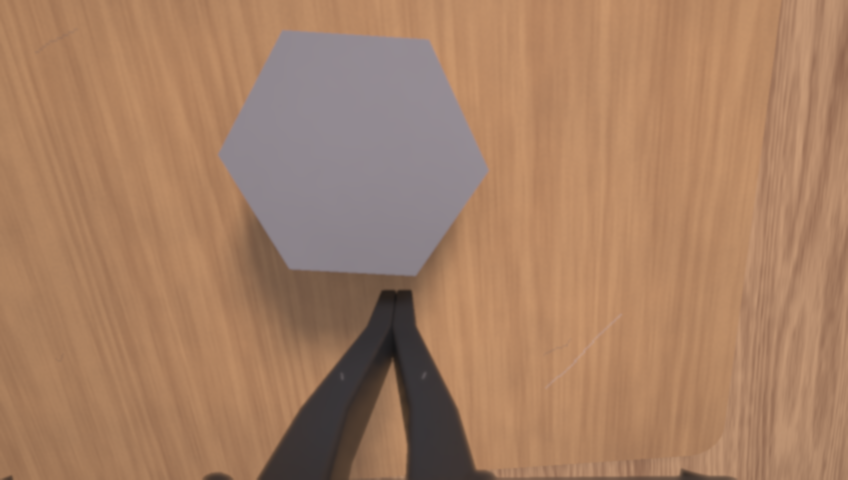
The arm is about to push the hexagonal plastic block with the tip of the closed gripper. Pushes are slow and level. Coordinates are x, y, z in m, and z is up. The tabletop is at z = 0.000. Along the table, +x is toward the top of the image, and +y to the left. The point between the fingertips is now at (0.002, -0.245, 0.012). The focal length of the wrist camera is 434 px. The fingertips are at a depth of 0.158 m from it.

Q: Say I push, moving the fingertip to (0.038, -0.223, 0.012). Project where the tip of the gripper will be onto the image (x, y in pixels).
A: (329, 208)

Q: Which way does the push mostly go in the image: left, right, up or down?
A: up

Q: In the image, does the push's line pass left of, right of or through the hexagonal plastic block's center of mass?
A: Left of it

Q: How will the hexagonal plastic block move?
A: It slides, and turns clockwise by about 15° (seen from above).
